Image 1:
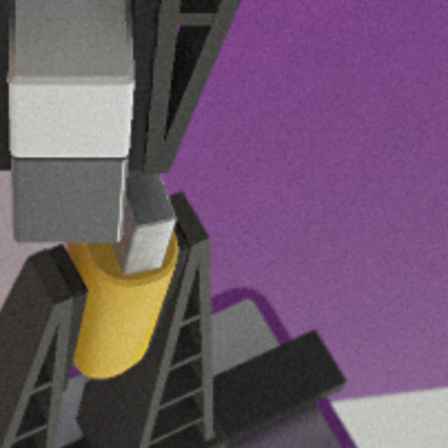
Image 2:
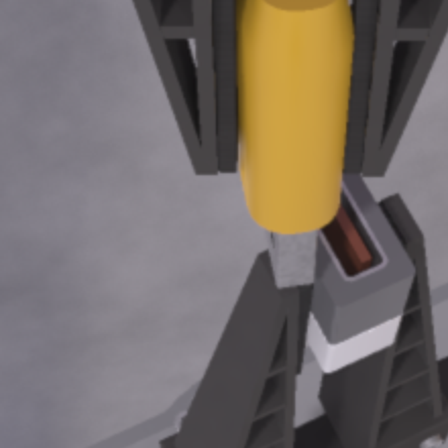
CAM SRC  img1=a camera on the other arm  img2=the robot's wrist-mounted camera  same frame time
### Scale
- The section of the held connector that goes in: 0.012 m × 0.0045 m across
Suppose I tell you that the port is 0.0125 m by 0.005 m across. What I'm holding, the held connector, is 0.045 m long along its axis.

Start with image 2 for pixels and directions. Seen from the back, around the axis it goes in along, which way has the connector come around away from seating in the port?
Clockwise
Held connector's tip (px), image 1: (138, 173)

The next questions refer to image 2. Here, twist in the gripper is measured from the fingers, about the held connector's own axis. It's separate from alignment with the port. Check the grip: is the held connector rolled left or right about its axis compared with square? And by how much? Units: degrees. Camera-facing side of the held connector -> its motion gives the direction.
Right, 11°
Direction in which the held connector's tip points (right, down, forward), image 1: [0.06, -0.45, -0.89]
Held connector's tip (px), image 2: (286, 245)
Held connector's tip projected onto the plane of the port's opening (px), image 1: (139, 166)

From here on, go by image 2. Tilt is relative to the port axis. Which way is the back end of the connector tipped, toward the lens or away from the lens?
Away from the lens

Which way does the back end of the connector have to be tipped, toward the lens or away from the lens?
Toward the lens
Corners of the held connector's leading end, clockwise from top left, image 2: (259, 208), (295, 203), (314, 284), (277, 289)

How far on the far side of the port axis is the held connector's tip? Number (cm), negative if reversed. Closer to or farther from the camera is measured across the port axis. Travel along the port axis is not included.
-0.38

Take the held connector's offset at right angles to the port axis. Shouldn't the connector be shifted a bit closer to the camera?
No
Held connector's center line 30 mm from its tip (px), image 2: (292, 76)
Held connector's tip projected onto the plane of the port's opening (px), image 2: (286, 249)

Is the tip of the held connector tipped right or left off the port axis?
Right
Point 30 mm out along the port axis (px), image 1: (63, 324)
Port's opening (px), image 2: (342, 228)
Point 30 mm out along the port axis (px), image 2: (364, 99)
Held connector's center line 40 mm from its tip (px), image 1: (101, 322)
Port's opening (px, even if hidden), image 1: (66, 169)

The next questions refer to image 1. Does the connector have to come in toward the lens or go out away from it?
in
